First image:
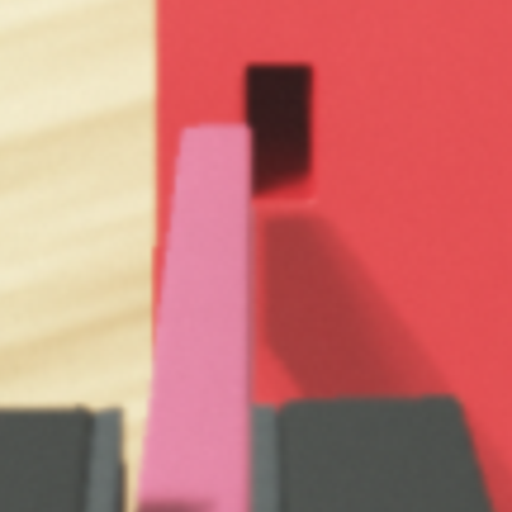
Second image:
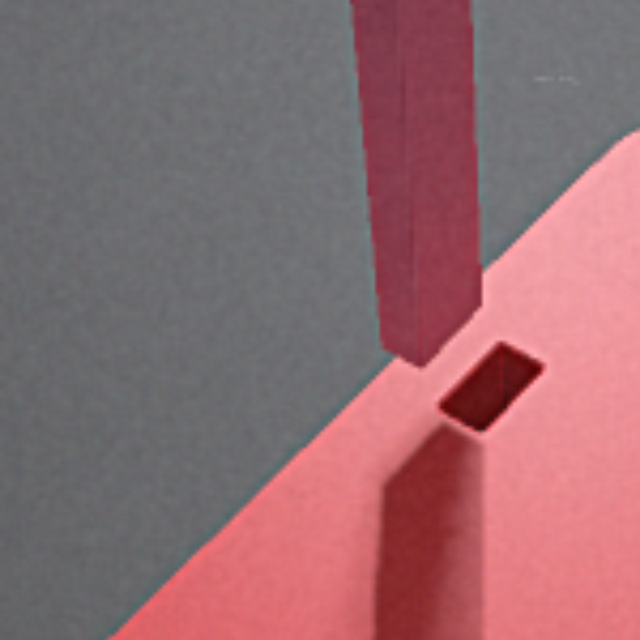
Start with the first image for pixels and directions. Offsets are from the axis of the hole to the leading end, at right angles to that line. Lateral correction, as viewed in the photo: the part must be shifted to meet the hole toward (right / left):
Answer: Right
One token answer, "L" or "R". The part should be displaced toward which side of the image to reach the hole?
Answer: R
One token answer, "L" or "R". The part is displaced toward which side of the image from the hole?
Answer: L
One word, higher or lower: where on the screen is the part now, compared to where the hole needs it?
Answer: lower
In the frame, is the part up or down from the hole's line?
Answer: It's down from the line in the frame.
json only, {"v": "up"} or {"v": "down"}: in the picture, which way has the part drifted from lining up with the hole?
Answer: {"v": "down"}
